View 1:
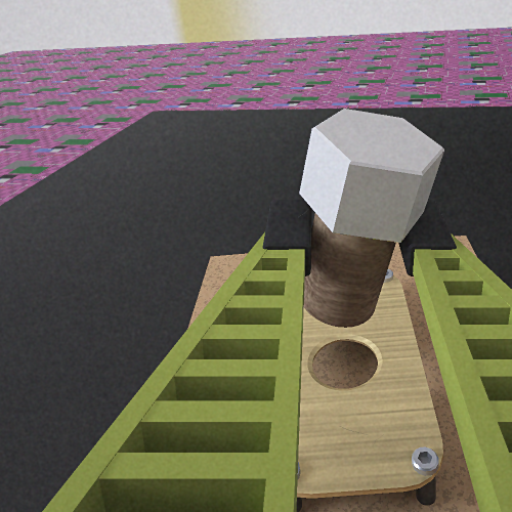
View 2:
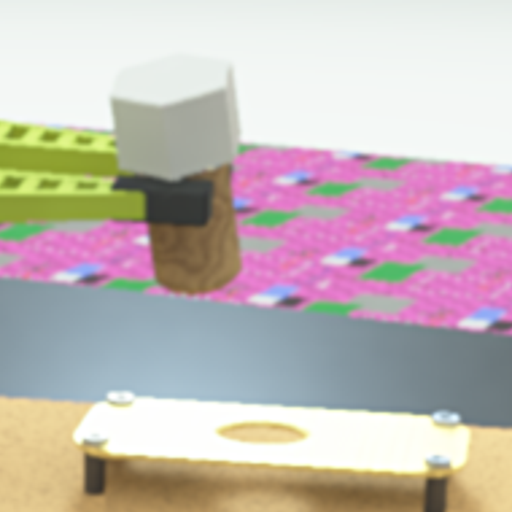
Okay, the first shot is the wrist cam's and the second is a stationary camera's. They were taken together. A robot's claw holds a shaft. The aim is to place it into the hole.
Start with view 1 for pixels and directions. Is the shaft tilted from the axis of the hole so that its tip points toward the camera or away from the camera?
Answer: away
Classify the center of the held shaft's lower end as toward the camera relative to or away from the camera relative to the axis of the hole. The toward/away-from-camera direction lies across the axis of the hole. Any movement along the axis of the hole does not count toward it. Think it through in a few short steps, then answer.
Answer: View 1: tip at (335, 302), hole at (344, 360)
View 2: tip at (199, 279), hole at (262, 432)
Let g be the gap along the axis, d the offset away from view 1's camera, and s the offset to the right in view 1
s ≈ -1.0 mm
In view 1 it looks 13.9 mm out along the axis: 0.72 g + 0.69 d = 13.9
In view 2 it looks -15.3 mm across the axis (right is positive): 1.0 d - 0.09 s = -15.3
Solving: g = 34.1 mm, d = -15.4 mm
Answer: toward
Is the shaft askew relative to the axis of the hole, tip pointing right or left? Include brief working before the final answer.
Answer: Tip at (335, 302)
30 mm back along its center line: (361, 206)
If it were straight, that would be at (325, 197)
The difference has a component of 34.0 px right
At about 4.33 px/mm, that's 34.0 / 4.33 = 7.9 mm
Its back end leans asin(7.9 / 30) = 15° that way, so its tip points left
Answer: left
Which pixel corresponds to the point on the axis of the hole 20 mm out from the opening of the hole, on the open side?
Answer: (339, 307)
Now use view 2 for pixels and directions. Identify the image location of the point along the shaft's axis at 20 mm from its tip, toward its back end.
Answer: (187, 197)
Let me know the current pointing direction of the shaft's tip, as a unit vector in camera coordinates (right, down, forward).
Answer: [0.14, 0.85, 0.51]
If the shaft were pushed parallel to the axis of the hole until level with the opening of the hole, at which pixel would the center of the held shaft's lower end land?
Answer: (195, 427)
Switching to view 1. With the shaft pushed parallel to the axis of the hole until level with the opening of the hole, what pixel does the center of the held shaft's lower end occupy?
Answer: (345, 402)
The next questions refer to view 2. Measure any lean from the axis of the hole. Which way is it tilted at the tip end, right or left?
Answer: right
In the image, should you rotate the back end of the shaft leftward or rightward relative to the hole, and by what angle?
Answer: Rightward, 9°
